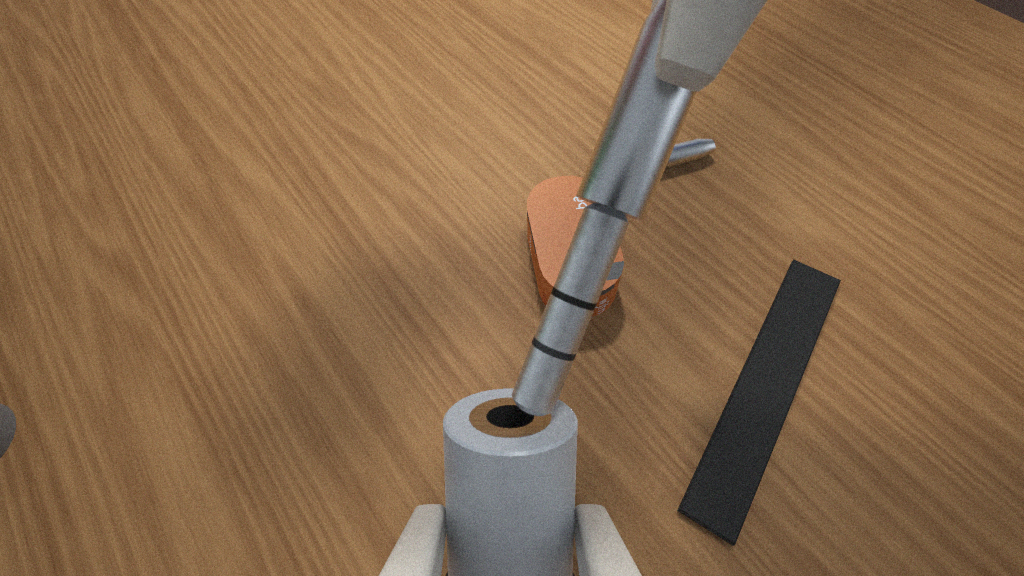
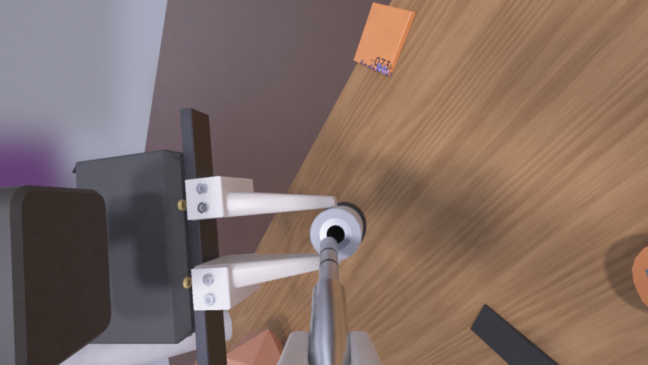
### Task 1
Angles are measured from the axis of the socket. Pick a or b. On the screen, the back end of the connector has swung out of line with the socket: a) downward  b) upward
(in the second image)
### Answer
a

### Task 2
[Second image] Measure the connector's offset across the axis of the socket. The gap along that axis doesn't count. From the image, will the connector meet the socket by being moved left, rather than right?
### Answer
No

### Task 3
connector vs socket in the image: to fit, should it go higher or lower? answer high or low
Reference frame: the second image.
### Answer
high

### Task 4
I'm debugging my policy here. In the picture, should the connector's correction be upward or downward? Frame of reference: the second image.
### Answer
Upward

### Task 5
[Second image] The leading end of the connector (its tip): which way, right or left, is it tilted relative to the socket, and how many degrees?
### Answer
Left, 6°

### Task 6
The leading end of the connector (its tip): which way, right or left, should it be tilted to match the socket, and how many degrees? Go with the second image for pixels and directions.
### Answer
Right, 6°

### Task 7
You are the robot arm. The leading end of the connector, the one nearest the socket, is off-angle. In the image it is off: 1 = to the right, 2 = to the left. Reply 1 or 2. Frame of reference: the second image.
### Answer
2
